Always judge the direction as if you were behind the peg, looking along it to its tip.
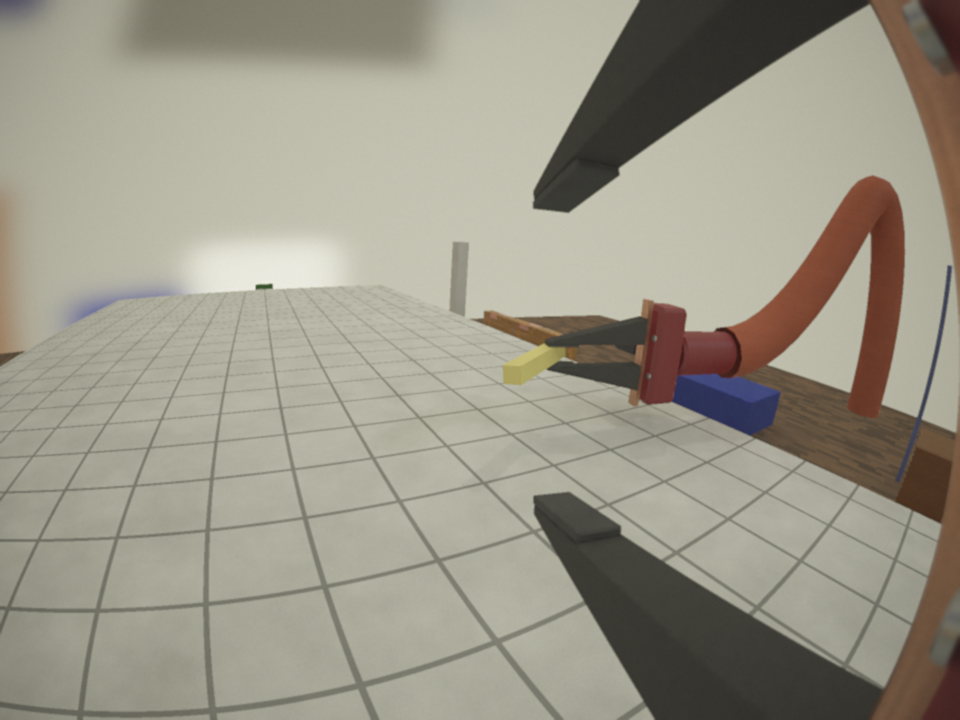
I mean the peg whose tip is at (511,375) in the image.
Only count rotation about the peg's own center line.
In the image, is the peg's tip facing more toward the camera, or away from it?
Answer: toward

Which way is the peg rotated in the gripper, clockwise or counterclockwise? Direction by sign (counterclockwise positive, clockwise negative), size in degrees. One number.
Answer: -7.5
